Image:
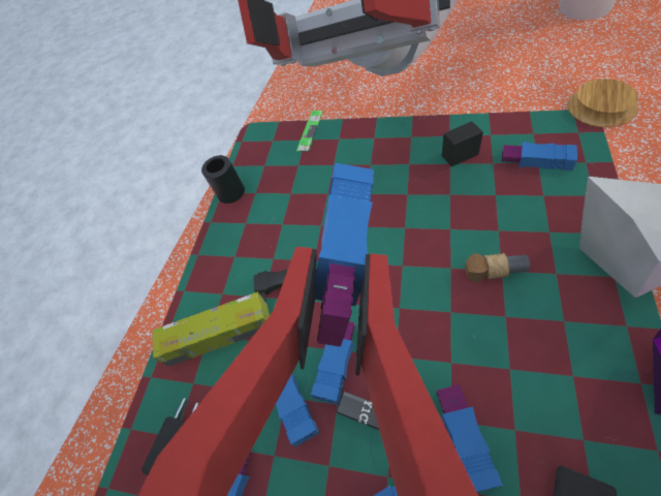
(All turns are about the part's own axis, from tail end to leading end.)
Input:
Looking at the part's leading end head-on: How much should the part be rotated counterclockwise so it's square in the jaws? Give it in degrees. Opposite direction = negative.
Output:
-6.3

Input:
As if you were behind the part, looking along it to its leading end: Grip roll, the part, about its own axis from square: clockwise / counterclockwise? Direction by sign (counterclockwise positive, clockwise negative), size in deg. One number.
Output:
-6.3

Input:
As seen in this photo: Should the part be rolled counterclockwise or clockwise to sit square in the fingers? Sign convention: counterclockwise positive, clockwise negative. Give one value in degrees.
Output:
6.3

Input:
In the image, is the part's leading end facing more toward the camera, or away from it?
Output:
Away
